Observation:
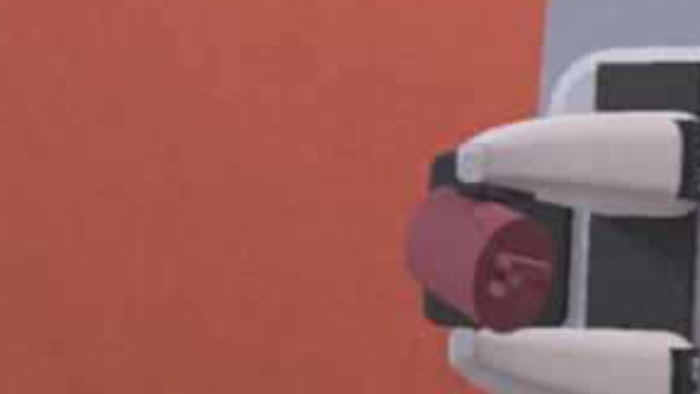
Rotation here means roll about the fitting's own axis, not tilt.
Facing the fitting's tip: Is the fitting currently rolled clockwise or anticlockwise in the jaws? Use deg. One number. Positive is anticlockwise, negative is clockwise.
-10.8
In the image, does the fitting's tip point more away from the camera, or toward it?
toward
